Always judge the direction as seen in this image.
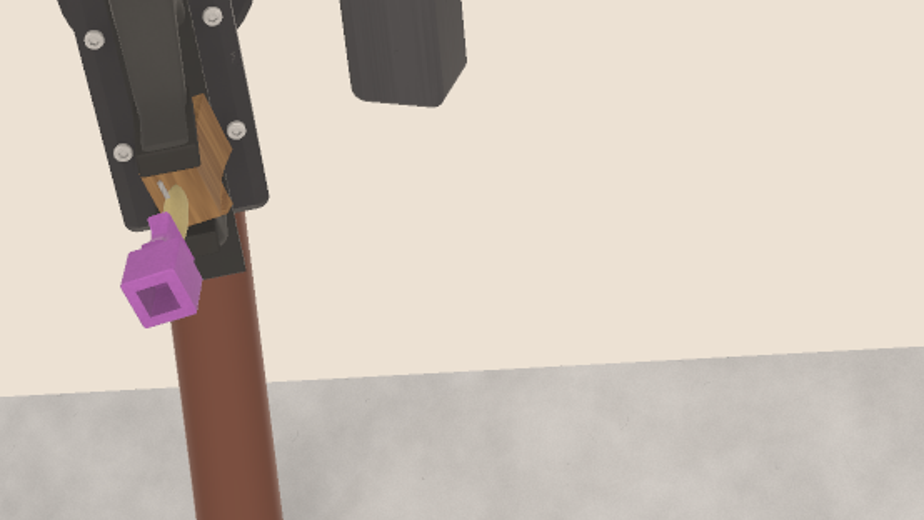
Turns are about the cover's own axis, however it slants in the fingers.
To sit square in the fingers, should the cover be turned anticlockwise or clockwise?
Clockwise
